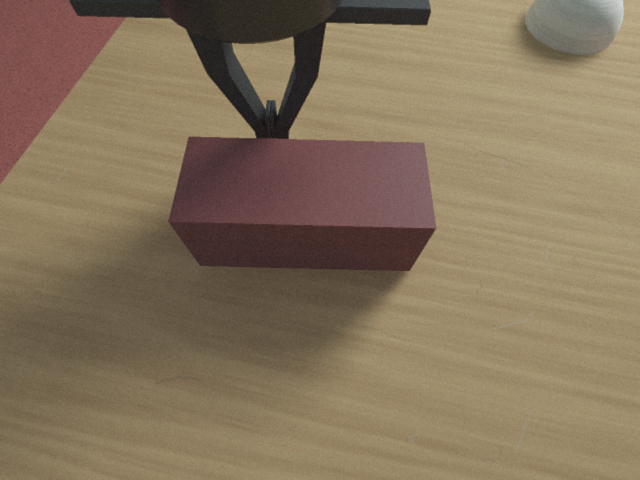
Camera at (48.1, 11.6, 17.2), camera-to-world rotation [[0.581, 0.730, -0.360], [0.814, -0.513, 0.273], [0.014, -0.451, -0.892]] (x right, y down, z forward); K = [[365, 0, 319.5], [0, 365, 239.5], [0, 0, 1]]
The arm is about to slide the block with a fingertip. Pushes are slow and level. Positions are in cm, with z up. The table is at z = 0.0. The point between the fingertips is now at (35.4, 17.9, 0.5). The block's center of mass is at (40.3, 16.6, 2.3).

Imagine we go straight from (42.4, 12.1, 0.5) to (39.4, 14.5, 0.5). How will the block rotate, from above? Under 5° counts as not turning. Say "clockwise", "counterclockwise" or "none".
clockwise
